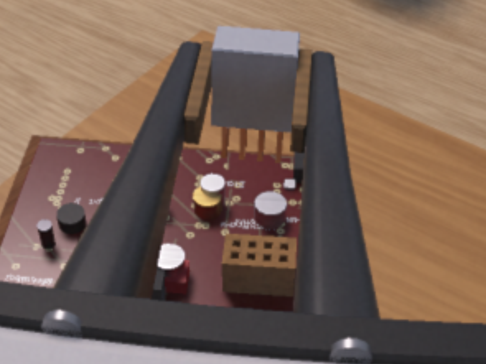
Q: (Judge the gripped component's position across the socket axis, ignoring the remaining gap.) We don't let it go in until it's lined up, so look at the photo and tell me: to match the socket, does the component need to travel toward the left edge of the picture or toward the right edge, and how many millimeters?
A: Toward the right edge, 2.2 mm
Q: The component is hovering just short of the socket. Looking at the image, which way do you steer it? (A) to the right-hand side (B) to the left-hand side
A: A
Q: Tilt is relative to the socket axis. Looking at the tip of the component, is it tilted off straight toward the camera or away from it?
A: Toward
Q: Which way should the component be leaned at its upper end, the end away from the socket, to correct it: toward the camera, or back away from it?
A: Toward the camera
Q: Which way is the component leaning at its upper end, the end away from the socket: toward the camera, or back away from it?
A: Back away from it
